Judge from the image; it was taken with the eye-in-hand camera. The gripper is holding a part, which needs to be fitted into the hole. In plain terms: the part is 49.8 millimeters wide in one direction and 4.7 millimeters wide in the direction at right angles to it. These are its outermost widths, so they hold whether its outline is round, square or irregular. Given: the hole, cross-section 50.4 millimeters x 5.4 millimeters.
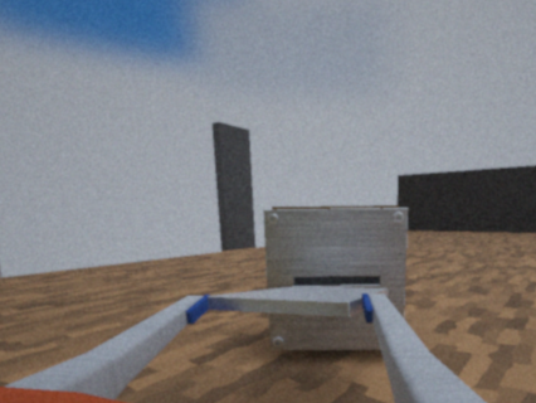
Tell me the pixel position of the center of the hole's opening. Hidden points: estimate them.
(336,281)
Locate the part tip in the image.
(341,291)
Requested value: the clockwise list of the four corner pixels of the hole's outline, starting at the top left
(293,277), (380,276), (379,285), (294,286)
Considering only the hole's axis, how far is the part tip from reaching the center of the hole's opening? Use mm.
Unclear from nearly end-on: about 1 to 23 mm. A side view would help.
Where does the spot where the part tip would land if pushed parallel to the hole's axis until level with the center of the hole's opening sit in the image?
(340,284)
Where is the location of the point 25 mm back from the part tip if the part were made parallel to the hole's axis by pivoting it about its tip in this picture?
(342,303)
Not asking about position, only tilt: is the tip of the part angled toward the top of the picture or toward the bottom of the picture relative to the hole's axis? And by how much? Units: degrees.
8° down
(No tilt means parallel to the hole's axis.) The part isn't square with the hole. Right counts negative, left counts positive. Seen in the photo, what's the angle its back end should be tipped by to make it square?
-17°
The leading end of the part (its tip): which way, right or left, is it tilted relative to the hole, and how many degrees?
Right, 17°
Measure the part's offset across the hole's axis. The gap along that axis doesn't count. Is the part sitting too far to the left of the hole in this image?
No
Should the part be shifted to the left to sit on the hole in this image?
Yes
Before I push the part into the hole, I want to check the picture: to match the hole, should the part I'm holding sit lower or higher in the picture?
higher
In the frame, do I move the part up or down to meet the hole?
up
